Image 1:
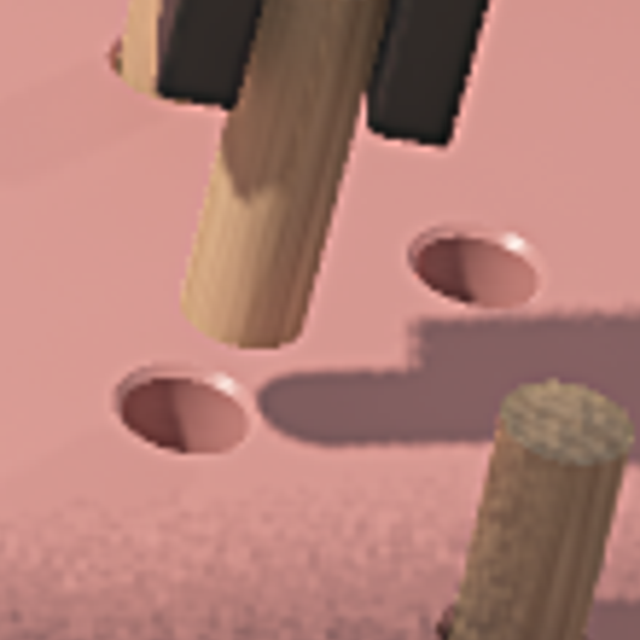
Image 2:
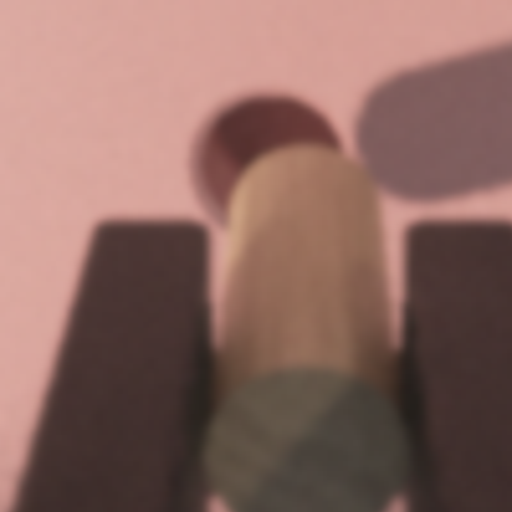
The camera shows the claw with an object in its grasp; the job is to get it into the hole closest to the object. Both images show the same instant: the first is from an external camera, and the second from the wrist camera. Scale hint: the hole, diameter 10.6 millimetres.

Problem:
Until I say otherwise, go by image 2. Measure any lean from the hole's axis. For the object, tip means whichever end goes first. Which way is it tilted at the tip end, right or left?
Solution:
left
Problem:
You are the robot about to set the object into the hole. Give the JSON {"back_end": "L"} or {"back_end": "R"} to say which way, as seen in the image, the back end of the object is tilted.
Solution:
{"back_end": "R"}
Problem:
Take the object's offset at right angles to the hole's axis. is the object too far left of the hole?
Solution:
no
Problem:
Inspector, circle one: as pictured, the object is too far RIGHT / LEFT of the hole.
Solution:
Right
